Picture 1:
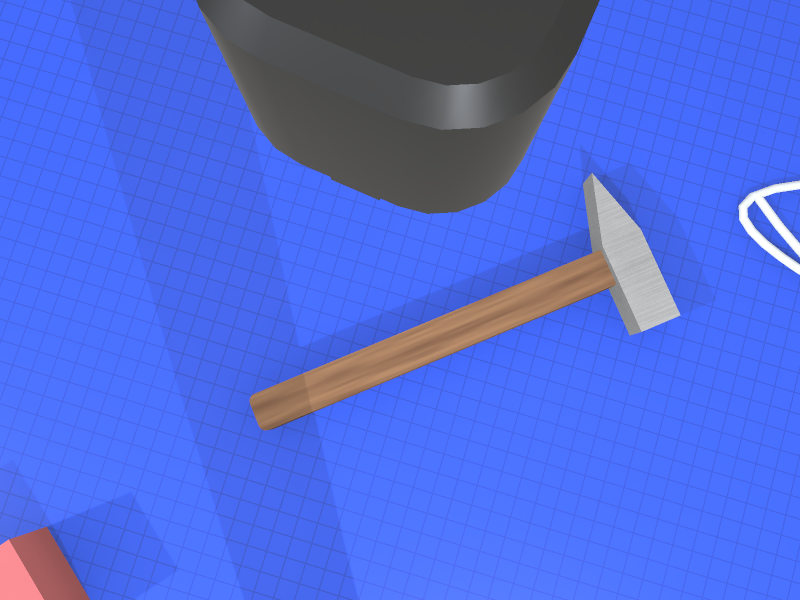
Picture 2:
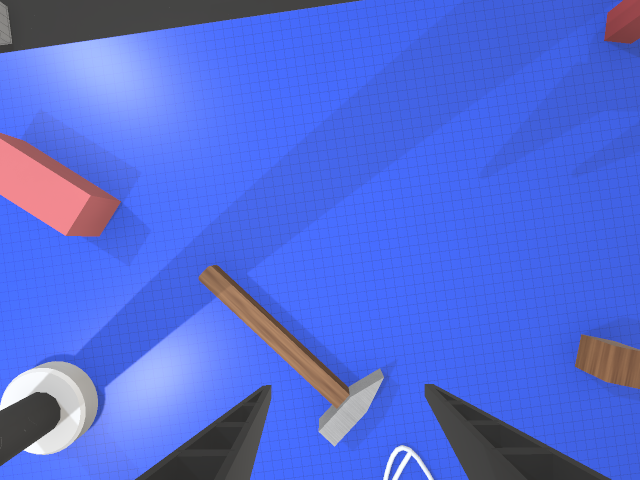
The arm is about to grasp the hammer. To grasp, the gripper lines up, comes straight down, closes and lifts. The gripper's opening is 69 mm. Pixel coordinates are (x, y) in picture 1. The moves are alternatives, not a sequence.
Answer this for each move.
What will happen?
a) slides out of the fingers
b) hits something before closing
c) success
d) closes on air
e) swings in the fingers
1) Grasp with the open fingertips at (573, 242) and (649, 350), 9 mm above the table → c
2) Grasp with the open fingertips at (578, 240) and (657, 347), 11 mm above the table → c
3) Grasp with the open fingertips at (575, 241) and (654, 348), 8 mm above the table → c
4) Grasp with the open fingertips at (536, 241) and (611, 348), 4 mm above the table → c
